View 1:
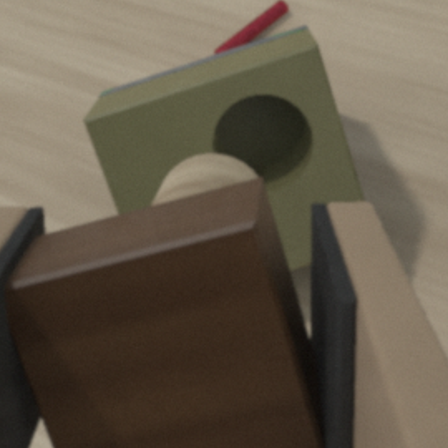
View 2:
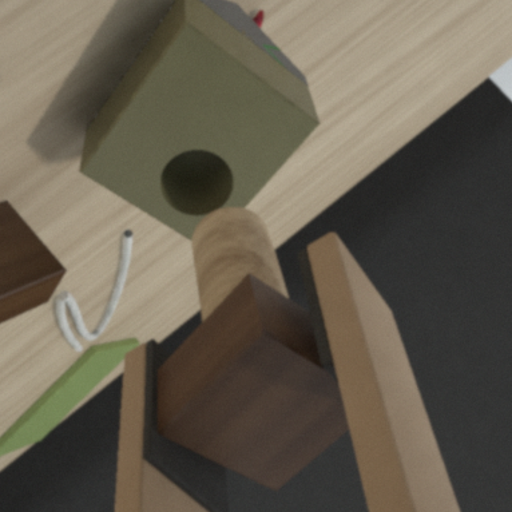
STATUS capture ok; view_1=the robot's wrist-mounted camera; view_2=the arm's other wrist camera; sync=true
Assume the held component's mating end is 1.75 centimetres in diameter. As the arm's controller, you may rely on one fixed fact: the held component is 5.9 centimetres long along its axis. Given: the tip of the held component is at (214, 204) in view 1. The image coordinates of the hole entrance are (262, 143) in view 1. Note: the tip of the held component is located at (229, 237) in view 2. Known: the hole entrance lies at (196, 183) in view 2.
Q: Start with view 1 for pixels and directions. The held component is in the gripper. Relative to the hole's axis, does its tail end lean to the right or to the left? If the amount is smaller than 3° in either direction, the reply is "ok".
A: Left
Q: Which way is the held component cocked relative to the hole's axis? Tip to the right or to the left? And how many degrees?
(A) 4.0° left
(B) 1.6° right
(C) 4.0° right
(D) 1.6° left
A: C
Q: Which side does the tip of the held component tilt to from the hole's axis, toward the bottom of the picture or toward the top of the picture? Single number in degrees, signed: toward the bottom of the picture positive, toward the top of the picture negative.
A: -0.2
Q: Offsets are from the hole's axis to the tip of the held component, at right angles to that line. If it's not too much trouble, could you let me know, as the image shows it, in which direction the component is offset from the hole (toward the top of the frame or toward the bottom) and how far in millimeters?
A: Toward the bottom of the frame, 1.4 mm
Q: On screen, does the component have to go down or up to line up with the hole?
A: Up
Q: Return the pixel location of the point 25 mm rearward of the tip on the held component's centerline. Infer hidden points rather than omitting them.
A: (197, 260)
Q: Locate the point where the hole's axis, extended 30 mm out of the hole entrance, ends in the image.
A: (268, 186)
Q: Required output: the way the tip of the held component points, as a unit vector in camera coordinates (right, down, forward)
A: [0.10, -0.27, 0.96]
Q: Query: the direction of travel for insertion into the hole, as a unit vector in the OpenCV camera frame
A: [0.03, -0.27, 0.96]
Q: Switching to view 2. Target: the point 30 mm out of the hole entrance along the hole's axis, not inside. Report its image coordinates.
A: (200, 247)
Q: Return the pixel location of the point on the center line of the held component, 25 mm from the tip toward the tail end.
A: (243, 301)
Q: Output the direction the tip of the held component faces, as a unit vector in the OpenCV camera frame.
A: [-0.10, -0.64, 0.76]
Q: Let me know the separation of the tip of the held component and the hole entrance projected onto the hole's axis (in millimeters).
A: 35.3
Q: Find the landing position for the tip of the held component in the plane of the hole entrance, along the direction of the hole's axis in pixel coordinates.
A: (221, 161)
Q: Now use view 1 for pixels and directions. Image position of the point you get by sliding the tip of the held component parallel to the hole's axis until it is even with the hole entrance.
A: (217, 150)
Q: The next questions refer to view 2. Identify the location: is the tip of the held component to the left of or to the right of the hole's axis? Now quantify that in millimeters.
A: 6.9 mm right
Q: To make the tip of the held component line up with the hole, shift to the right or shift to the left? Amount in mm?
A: 6.9 mm left
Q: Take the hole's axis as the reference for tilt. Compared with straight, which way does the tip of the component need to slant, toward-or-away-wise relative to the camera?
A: Toward the camera
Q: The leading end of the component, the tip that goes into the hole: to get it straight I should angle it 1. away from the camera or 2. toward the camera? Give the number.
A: 2
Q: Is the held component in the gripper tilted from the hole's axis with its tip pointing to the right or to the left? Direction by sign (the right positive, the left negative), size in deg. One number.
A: -3.4
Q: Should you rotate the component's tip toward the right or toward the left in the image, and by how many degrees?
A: Toward the right, 3.4°
